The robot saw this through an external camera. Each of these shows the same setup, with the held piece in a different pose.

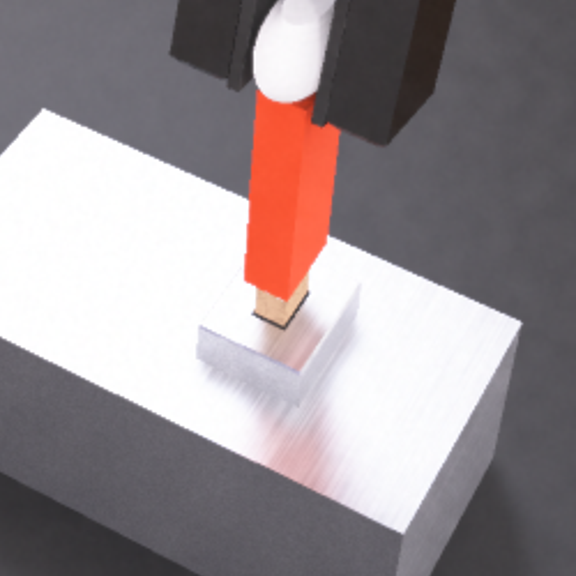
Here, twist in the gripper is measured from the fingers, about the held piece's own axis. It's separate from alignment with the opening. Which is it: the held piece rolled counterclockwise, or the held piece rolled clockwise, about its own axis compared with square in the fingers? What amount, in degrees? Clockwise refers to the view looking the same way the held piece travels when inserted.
0°

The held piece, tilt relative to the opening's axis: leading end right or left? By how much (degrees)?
0°

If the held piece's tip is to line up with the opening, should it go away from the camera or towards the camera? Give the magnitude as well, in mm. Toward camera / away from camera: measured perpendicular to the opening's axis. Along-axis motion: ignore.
0 mm

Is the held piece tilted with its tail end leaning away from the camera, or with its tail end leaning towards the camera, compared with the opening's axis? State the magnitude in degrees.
0°
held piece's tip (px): [281, 302]
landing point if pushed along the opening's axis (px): [281, 303]

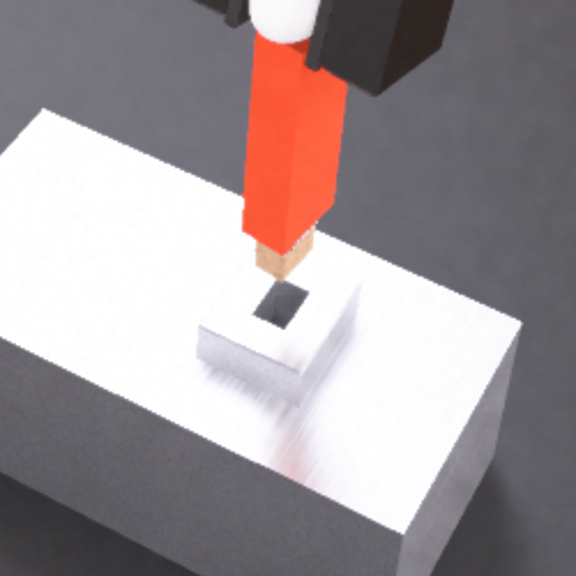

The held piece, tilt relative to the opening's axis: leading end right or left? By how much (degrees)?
0°

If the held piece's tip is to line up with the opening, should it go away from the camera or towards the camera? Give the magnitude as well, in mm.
away, 2 mm

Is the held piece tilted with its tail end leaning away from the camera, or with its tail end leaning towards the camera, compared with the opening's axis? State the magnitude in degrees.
0°
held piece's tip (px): [283, 259]
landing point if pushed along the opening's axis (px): [278, 315]

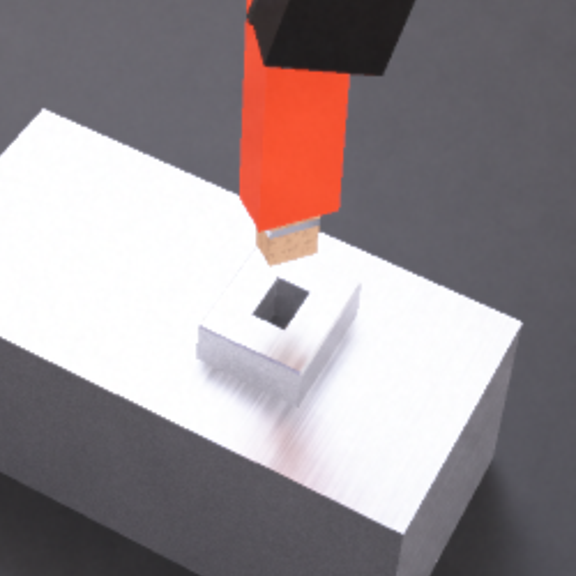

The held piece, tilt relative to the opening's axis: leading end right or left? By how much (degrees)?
right, 2°

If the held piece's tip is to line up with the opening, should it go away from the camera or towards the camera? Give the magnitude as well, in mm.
0 mm

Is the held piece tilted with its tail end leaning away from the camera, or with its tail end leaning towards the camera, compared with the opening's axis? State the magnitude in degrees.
away, 5°
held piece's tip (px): [286, 250]
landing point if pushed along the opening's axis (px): [281, 303]

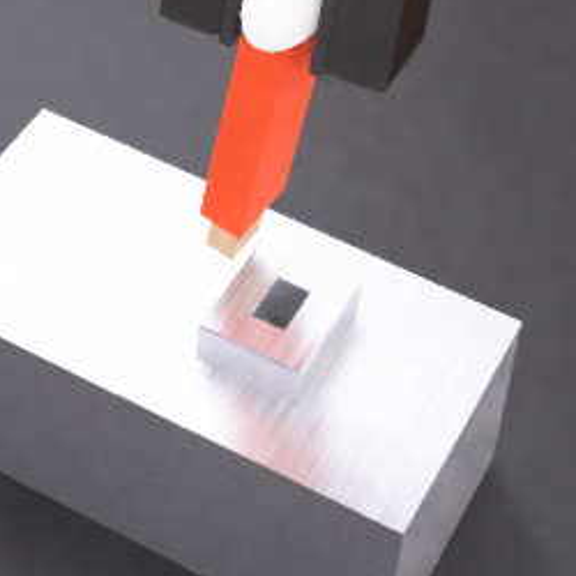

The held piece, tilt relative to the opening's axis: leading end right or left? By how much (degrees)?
left, 7°

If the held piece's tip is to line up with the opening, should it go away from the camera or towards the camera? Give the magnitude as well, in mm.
towards, 10 mm

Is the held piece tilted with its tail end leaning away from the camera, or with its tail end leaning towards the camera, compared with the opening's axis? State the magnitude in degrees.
towards, 3°
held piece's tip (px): [232, 237]
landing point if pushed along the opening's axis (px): [231, 250]

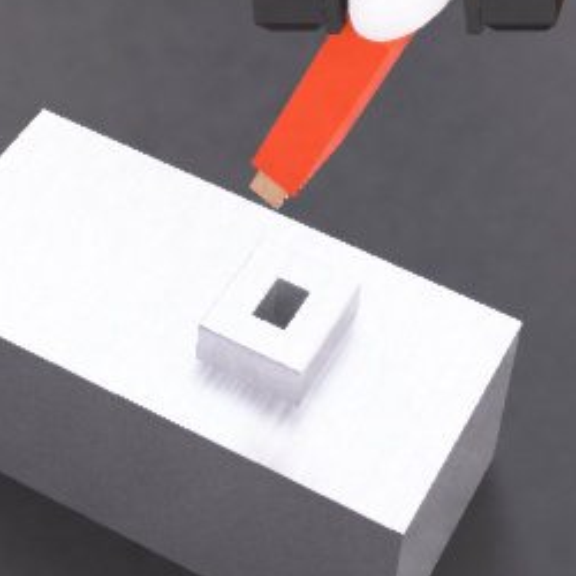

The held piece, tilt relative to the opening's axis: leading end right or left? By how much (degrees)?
left, 15°

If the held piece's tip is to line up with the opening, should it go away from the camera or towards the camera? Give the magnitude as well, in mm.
0 mm

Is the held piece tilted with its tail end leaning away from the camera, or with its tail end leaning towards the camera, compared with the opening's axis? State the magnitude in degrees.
towards, 13°
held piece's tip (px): [277, 181]
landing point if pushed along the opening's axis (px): [267, 301]

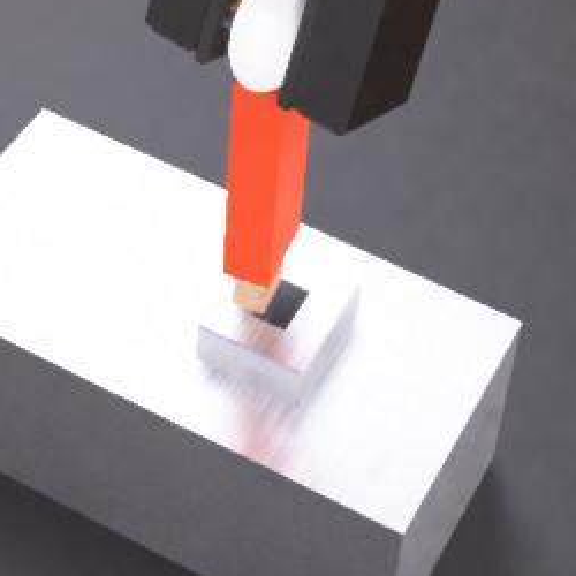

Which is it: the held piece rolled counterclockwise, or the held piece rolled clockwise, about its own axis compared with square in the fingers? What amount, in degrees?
counterclockwise, 16°

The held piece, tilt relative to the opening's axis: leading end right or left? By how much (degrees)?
0°

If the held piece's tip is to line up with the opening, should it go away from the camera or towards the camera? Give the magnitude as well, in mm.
towards, 2 mm

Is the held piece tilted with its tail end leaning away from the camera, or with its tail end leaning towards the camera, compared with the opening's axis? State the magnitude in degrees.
0°
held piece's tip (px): [257, 290]
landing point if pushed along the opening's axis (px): [257, 291]
